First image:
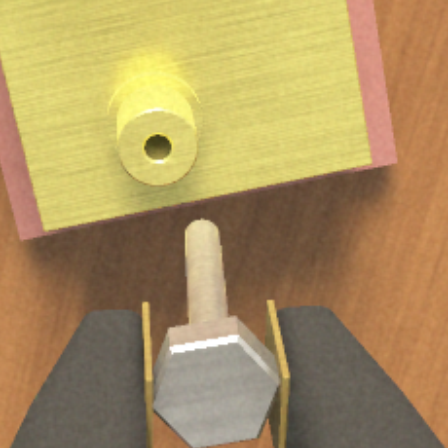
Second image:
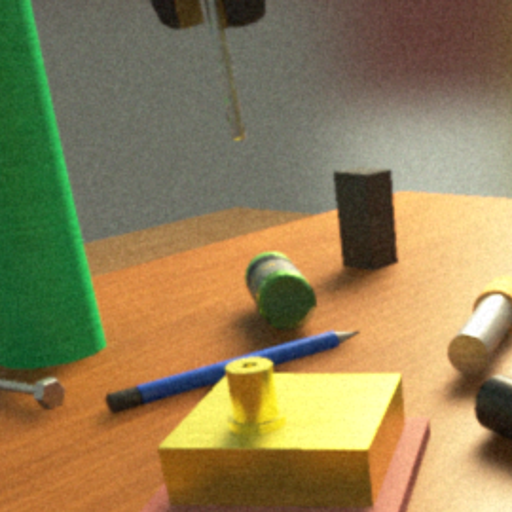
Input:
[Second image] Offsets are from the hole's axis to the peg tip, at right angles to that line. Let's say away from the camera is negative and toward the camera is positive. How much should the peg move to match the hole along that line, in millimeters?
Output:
+6.2 mm
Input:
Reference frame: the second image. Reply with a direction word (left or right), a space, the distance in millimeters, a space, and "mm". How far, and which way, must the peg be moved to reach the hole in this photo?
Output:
left 8.0 mm
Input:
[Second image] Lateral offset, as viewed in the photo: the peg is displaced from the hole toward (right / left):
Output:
Right
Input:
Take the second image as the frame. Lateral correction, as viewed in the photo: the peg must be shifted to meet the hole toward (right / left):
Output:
Left
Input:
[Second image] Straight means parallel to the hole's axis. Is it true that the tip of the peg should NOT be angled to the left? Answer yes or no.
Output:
no
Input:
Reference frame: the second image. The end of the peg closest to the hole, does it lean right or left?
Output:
It leans right.
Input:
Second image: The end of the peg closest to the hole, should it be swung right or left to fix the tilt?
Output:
It should be swung left.
